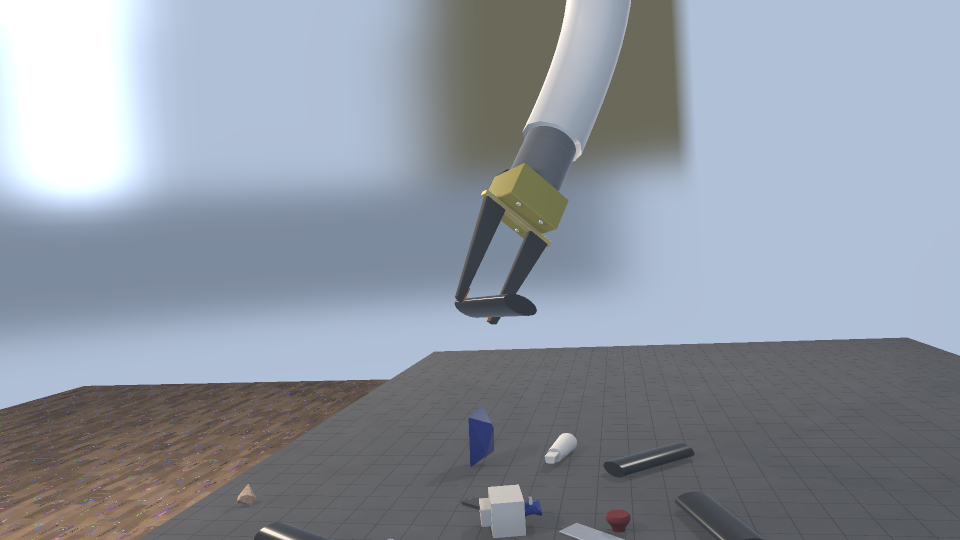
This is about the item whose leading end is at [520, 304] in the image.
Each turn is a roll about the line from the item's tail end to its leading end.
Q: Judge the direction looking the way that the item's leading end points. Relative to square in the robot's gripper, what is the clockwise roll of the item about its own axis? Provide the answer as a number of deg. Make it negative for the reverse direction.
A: 11

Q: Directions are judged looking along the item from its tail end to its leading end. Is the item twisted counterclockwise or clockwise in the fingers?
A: Clockwise

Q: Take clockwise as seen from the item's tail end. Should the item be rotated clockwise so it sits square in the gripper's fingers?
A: No

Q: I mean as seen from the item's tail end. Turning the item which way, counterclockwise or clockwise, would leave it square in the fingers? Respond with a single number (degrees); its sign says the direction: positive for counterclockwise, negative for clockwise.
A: 11

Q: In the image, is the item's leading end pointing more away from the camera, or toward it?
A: Toward
